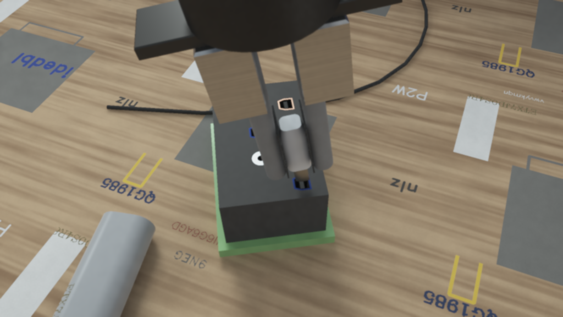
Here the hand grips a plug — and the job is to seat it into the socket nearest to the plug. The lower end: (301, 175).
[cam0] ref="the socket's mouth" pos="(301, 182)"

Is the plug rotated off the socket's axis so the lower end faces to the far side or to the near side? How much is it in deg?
far side, 3 deg
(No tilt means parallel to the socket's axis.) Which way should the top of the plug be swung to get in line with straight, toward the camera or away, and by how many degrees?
Away from the camera, 3°
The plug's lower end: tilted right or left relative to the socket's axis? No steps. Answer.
right
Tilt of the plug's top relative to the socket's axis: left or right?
left
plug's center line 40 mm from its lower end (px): (291, 127)
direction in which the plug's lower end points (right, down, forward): [0.16, 0.60, 0.79]
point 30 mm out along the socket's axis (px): (302, 146)
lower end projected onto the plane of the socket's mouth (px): (301, 182)
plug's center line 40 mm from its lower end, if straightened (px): (302, 123)
